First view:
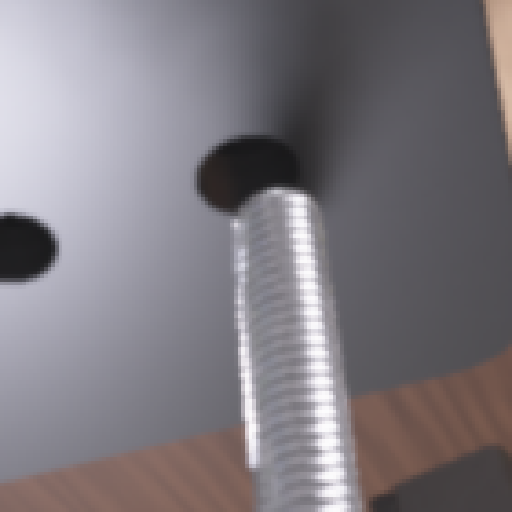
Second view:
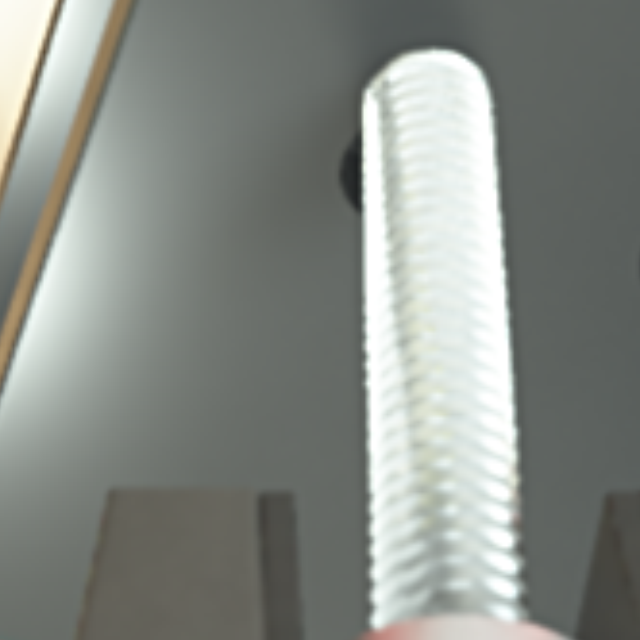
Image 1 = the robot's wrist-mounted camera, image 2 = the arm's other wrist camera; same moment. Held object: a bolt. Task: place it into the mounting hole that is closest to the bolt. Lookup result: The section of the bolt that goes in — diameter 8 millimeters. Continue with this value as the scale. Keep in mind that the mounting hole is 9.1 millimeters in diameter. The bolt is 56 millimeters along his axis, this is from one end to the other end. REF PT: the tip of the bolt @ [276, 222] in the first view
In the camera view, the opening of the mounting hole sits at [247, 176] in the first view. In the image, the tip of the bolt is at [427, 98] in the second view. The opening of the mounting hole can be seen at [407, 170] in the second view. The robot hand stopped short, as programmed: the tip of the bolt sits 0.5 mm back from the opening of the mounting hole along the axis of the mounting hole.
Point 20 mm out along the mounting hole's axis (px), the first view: [260, 351]
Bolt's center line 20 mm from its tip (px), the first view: [293, 378]
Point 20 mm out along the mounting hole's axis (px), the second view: [435, 360]
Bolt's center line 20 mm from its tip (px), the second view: [436, 309]
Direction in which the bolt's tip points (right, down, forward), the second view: [0.06, -0.78, 0.63]
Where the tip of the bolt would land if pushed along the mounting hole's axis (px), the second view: [426, 94]
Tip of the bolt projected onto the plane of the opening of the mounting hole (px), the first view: [276, 218]
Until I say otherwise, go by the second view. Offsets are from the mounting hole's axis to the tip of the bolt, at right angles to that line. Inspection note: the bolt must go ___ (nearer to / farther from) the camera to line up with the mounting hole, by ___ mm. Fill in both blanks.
Farther from, 5.5 mm
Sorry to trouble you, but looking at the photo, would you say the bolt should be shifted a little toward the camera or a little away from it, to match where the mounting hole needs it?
away
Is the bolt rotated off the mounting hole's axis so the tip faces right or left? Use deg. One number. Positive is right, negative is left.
4
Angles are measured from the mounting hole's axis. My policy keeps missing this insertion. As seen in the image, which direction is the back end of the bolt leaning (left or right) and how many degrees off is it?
Left, 4 degrees
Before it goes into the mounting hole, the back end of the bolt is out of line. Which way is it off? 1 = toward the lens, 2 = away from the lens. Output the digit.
2
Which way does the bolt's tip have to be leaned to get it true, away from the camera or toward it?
Away
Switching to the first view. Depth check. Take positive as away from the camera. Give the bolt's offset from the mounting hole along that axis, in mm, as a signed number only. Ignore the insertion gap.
+5.4
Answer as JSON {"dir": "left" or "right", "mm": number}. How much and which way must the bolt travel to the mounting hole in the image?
{"dir": "left", "mm": 2.2}
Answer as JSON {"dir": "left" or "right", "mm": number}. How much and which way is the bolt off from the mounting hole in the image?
{"dir": "right", "mm": 2.2}
